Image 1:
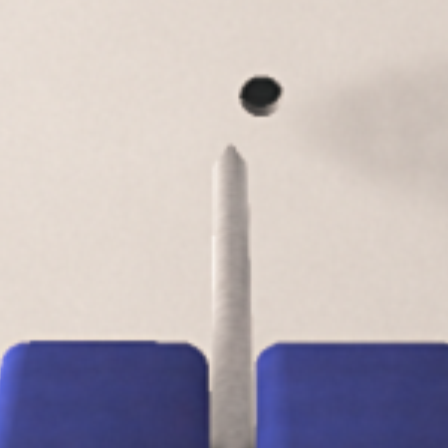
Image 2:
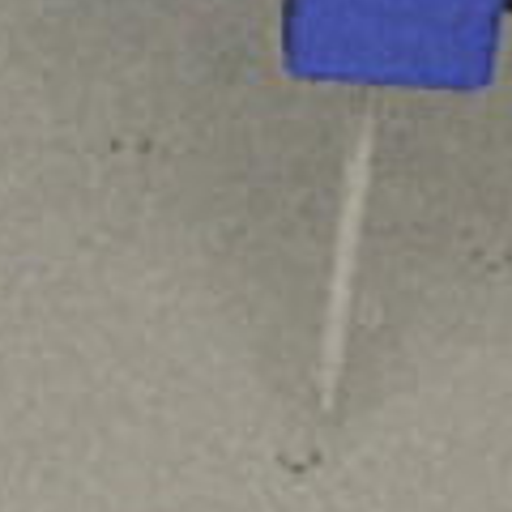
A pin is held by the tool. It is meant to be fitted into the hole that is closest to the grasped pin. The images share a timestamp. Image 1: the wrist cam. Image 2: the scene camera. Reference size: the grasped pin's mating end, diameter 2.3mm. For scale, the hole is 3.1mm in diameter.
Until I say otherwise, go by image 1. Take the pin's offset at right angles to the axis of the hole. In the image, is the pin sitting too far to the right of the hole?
No
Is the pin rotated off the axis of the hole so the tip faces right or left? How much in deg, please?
0 degrees
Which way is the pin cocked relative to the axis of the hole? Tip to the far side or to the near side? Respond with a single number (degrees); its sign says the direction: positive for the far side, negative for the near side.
-4
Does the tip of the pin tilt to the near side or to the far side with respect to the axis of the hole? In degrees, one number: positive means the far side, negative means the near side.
-4
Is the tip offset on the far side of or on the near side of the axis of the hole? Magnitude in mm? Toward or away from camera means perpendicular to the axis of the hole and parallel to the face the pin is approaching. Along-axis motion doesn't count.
far side, 1.6 mm
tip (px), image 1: x=230, y=146
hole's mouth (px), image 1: x=261, y=96
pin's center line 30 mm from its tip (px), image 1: x=232, y=401
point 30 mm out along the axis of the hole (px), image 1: x=270, y=294
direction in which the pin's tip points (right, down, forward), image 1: [0.07, -0.47, 0.88]
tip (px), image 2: x=324, y=415
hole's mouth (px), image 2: x=298, y=458
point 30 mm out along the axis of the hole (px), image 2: x=316, y=105
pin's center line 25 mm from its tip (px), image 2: x=363, y=119
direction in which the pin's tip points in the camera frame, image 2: [-0.17, 0.90, 0.40]
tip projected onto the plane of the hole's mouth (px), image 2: x=321, y=475
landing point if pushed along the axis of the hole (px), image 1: x=230, y=117
